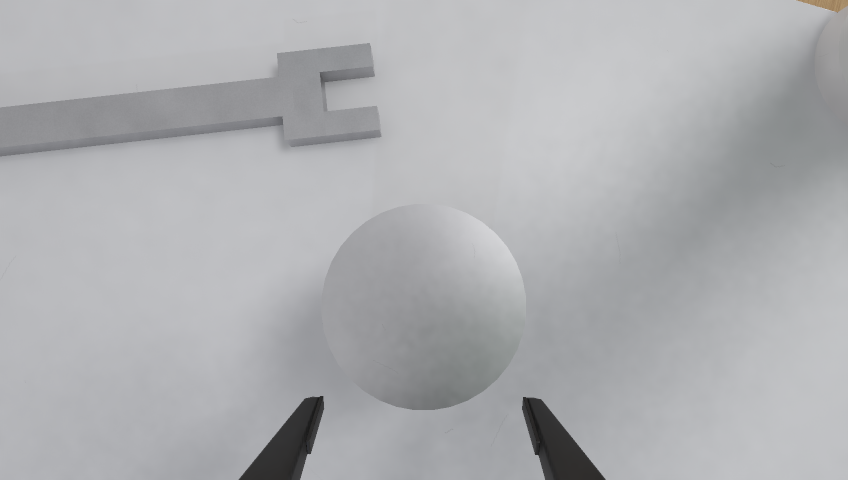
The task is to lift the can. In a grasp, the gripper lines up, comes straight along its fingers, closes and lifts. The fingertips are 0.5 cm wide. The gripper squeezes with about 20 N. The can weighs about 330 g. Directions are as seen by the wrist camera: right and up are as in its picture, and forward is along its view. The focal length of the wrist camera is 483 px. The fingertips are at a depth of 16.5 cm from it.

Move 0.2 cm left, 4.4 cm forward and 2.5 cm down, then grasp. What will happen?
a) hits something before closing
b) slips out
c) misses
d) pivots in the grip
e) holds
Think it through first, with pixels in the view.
Open fingertips: [340, 424] and [496, 425]
Their height above the table: 6.2 cm
Way in: clear.
Between the pads: nothing. They close 2.2 cm to the side of it.
Answer: c

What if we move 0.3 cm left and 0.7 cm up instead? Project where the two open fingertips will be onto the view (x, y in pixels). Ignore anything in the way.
[313, 380] and [512, 381]

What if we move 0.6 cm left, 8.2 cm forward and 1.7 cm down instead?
[346, 381] and [478, 381]

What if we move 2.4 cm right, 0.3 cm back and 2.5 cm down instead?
[392, 477] and [594, 478]

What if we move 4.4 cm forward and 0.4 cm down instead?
[344, 377] and [501, 378]
